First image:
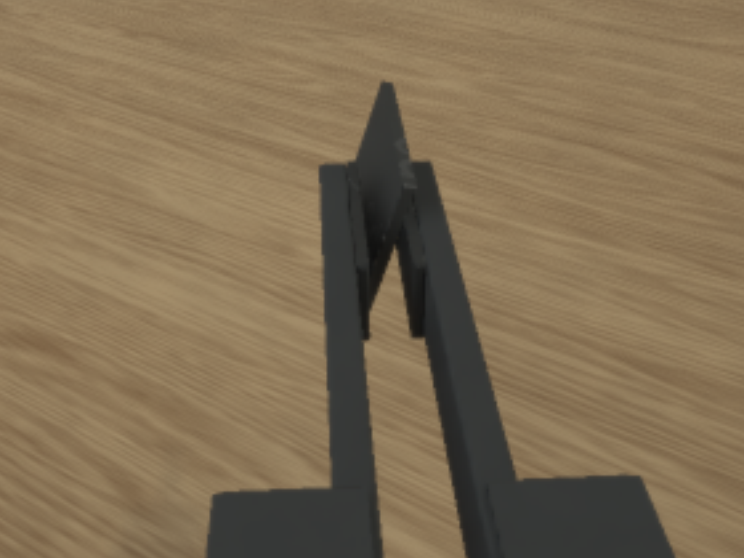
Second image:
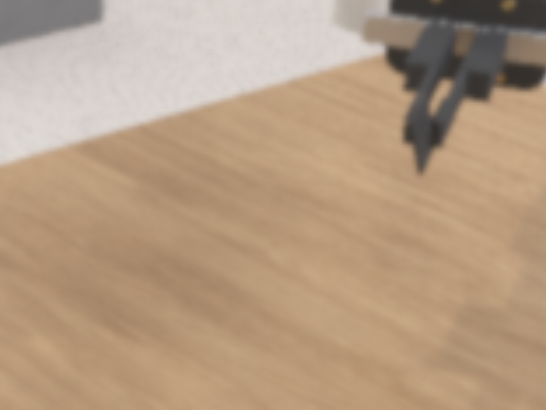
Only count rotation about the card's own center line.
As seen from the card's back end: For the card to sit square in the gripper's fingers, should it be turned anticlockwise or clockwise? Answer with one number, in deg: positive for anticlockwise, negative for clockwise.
17
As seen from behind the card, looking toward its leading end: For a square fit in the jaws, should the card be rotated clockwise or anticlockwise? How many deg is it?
17° anticlockwise
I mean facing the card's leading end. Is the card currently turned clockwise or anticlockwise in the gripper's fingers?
Anticlockwise
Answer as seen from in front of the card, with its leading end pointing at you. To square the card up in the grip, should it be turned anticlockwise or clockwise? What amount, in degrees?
17° clockwise
